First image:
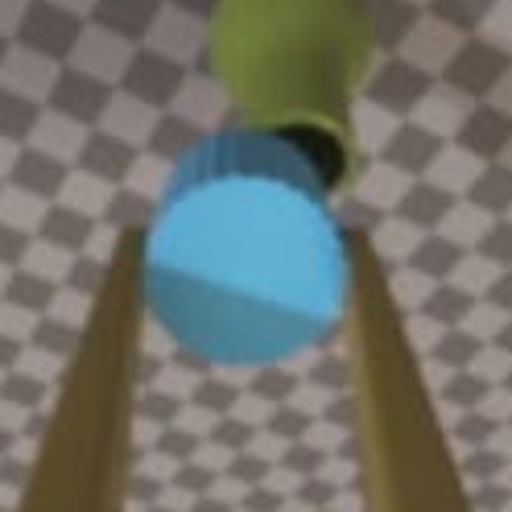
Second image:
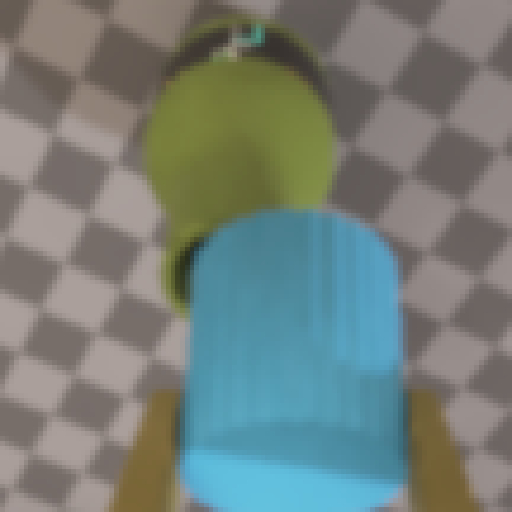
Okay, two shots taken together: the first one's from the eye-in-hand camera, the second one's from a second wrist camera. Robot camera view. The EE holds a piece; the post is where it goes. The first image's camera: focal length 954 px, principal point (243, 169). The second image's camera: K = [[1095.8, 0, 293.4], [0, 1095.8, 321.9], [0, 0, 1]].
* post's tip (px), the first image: (299, 162)
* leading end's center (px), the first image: (242, 210)
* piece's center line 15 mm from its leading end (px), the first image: (243, 245)
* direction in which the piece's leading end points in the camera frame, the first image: [-0.01, -0.24, 0.97]
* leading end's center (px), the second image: (295, 274)
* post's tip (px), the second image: (227, 280)
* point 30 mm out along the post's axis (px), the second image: (212, 444)
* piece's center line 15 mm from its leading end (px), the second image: (294, 389)
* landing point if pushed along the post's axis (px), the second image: (294, 250)
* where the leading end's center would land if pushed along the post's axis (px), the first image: (242, 186)
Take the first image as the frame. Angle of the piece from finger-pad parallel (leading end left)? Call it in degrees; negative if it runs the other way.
0
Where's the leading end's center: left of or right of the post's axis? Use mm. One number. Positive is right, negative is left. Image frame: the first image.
-8.1
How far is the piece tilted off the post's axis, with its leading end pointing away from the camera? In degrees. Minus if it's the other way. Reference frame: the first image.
22
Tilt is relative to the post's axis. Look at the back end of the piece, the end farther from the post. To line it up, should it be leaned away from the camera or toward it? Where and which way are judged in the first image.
Away
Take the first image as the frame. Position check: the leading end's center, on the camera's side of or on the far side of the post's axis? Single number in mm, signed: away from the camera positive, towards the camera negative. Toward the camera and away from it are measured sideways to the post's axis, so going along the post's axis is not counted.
3.6
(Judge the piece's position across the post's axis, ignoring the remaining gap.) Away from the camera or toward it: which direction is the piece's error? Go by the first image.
Away from the camera.
